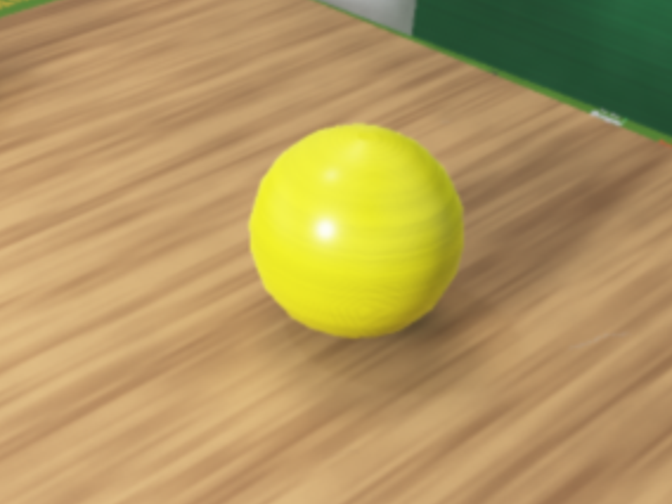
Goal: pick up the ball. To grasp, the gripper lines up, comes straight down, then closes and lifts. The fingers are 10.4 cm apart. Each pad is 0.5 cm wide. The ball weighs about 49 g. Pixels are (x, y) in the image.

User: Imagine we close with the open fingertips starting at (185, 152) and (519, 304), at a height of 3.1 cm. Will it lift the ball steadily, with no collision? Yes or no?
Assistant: Yes
